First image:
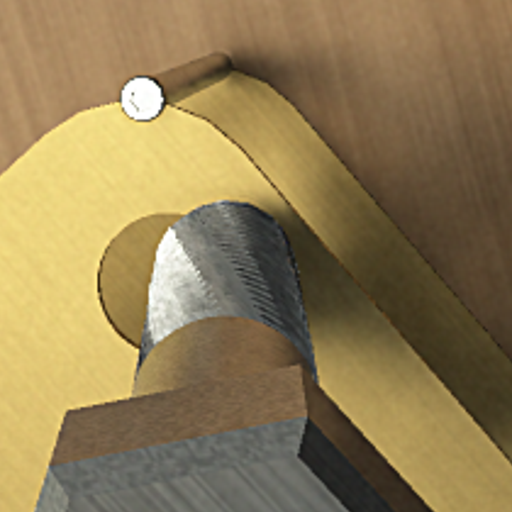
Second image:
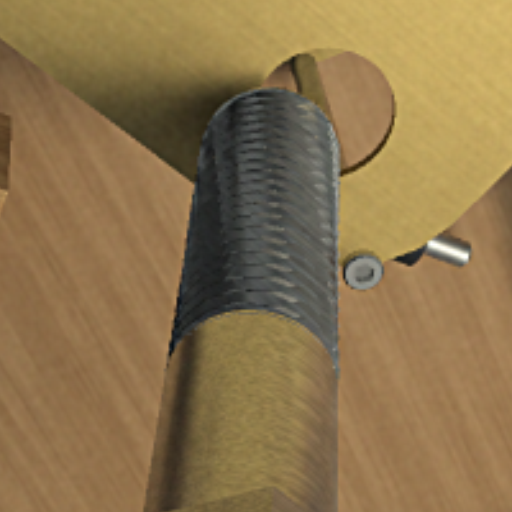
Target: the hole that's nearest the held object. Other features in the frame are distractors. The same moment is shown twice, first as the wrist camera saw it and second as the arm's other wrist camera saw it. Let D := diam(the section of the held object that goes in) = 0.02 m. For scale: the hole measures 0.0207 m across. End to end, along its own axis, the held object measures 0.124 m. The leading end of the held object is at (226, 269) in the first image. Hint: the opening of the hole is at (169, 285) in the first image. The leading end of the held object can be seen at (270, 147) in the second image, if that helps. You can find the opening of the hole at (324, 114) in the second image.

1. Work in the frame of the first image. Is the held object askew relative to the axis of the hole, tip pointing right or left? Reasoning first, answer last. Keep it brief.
Tip at (226, 269)
50 mm back along its center line: (225, 367)
If it were straight, that would be at (167, 346)
The difference has a component of 57.1 px right
At about 8.94 px/mm, that's 57.1 / 8.94 = 6.4 mm
Its rear end leans asin(6.4 / 50) = 7° that way, so its tip points left
Answer: left
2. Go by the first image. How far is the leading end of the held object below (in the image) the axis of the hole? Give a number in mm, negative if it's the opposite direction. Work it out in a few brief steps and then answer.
Tip at (226, 269), hole at (169, 285)
Gap along the axis ≈ 2.2 mm
Pushed straight in, it lands at (228, 266)
Its miss has a component of 20.7 px toward the top of the picture
Scale that way ≈ 7.03 px/mm
Offset = 20.7 / 7.03 = 2.9 mm
Answer: -2.9
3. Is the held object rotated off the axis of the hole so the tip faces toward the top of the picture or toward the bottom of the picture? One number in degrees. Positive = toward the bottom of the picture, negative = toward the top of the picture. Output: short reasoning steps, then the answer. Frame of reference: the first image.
Tip at (226, 269)
50 mm back along its center line: (225, 367)
If it were straight, that would be at (167, 346)
The difference has a component of 20.1 px toward the bottom of the picture
At about 8.81 px/mm, that's 20.1 / 8.81 = 2.3 mm
Its rear end leans asin(2.3 / 50) = 3° that way, so its tip points toward the top of the picture
Answer: -3
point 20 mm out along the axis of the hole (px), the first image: (144, 313)
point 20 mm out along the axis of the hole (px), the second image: (343, 177)
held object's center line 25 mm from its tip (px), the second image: (264, 226)
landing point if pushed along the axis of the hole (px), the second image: (268, 141)
